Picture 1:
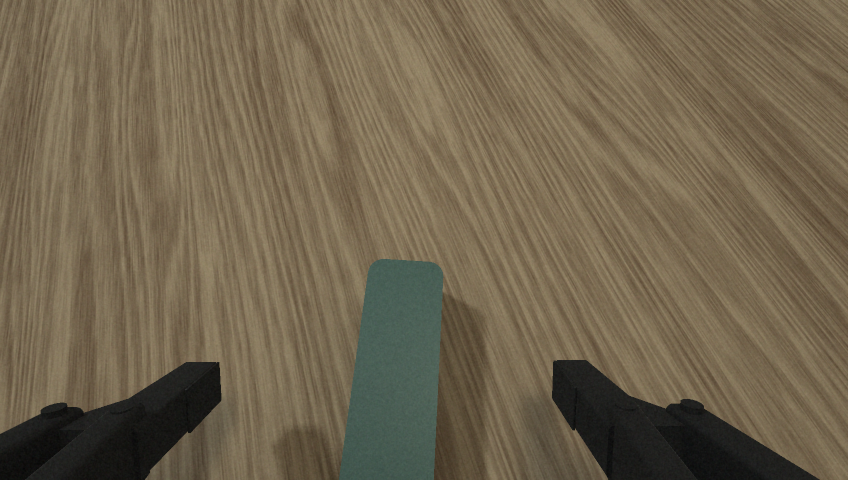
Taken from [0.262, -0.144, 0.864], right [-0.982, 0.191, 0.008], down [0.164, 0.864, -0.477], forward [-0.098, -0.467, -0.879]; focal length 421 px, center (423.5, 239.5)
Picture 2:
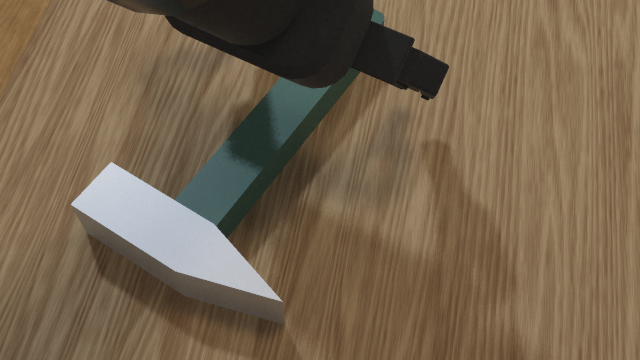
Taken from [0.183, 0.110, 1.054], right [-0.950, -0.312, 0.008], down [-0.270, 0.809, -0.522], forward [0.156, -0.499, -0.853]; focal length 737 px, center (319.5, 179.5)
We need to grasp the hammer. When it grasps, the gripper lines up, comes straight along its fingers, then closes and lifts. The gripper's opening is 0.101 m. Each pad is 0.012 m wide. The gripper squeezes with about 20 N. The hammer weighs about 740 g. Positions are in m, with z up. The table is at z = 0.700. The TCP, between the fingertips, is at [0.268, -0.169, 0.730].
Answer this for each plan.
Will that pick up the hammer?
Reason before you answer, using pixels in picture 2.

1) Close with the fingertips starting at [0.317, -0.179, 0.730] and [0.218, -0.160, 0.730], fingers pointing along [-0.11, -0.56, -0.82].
Open fingertips: [253, 11] and [406, 75]
Their height above the table: 0.030 m
Way in: clear.
Between the pads: nothing. They close 0.005 m short of it.
Answer: No
